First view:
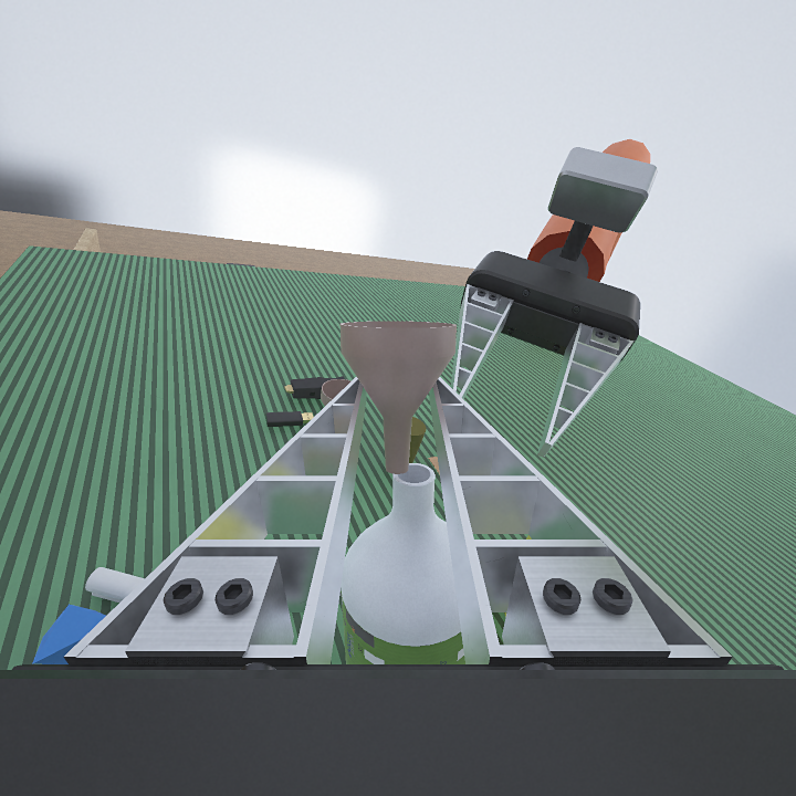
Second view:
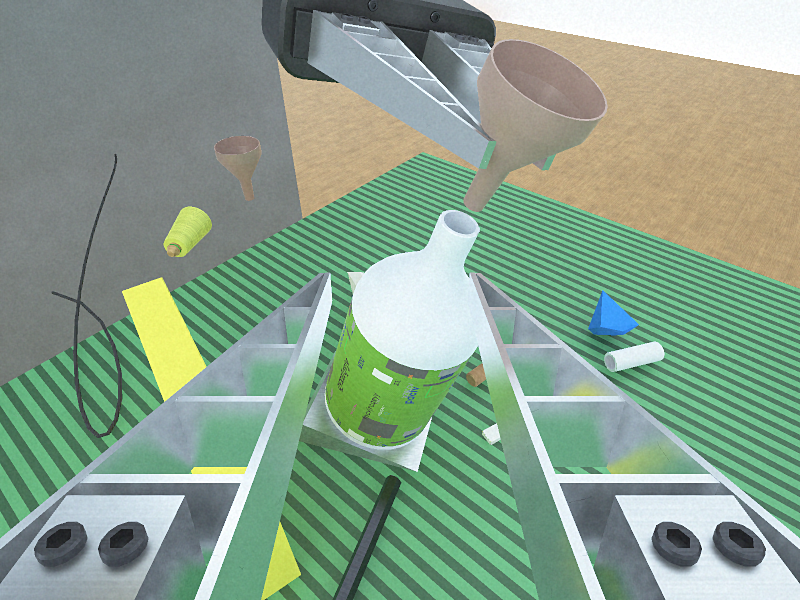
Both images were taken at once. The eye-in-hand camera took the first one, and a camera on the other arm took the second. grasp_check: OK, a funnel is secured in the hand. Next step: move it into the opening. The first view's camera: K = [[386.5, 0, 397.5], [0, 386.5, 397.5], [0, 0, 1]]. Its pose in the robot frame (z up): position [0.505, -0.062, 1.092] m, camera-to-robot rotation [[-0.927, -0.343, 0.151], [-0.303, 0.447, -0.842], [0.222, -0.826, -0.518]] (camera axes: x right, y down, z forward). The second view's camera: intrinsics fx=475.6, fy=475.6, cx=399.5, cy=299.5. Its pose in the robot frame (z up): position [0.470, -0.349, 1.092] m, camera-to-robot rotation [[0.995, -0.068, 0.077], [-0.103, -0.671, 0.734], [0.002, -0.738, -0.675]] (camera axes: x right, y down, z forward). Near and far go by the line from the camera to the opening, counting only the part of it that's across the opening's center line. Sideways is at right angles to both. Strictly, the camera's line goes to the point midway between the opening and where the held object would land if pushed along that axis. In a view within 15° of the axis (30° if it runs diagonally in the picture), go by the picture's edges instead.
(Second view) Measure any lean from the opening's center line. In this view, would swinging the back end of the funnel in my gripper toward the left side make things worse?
No
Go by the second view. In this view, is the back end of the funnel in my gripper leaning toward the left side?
No
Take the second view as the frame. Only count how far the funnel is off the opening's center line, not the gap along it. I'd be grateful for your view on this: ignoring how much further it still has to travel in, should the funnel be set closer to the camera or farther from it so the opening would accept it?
closer
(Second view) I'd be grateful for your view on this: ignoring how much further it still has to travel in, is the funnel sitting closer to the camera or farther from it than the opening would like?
farther
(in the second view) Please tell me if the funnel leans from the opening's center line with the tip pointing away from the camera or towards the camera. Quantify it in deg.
6.0° away
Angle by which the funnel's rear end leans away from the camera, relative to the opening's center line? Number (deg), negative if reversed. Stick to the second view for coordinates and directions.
-6.0
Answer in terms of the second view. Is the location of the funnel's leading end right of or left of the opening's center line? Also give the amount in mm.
1.7 mm right
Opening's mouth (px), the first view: (413, 473)
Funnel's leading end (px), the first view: (397, 469)
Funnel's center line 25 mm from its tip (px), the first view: (397, 409)
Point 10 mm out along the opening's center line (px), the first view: (414, 452)
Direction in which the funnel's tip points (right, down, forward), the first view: [-0.01, 0.97, 0.24]
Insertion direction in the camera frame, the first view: [0.00, 0.93, 0.37]
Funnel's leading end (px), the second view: (473, 203)
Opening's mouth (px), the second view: (459, 222)
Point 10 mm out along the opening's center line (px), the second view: (468, 203)
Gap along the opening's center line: 5.5 mm
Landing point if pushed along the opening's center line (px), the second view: (468, 214)
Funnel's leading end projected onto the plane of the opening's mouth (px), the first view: (397, 480)
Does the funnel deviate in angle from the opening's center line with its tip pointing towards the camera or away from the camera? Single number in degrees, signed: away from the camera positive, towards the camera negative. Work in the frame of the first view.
-7.8
